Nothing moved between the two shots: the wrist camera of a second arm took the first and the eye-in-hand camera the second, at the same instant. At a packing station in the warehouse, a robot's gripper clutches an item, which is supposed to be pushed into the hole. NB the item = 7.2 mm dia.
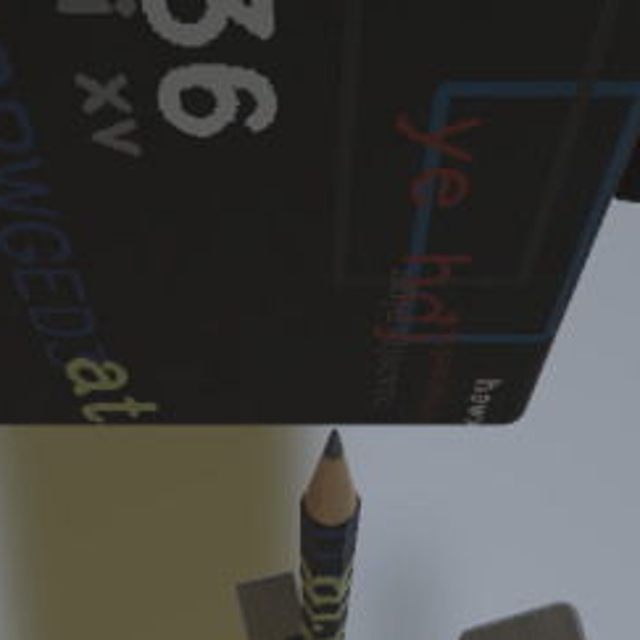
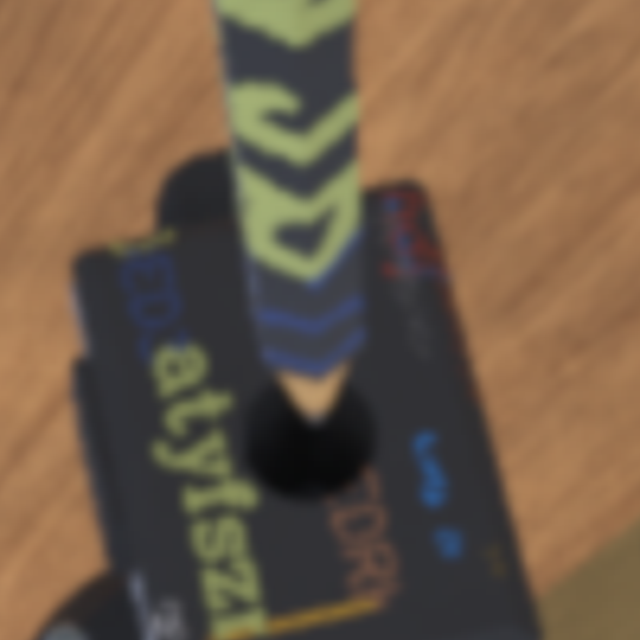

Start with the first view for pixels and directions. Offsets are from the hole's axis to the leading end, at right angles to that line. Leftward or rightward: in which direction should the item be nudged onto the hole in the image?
Leftward
